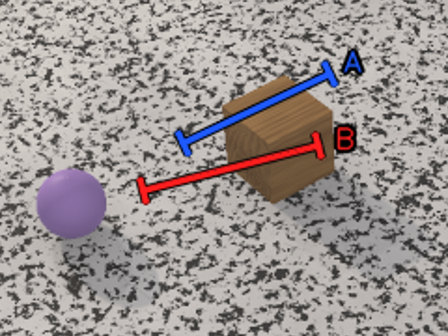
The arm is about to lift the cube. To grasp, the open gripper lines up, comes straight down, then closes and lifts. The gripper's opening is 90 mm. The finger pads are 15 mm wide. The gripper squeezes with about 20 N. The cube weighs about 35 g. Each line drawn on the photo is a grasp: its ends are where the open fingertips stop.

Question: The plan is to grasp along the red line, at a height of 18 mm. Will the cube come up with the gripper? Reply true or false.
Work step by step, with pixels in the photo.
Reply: Open fingertips: (143, 190) and (318, 145)
Way in: a finger hits the cube at (329, 114).
Answer: false
